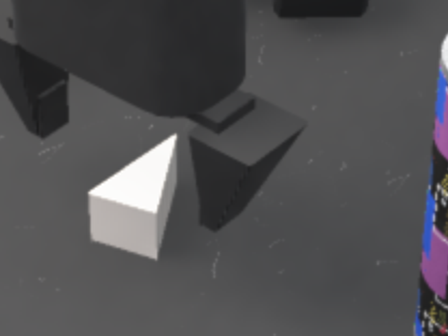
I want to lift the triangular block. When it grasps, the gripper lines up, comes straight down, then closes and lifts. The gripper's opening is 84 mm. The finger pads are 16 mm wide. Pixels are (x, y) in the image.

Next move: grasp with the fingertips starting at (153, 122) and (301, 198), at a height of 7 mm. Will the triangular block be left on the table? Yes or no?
Yes
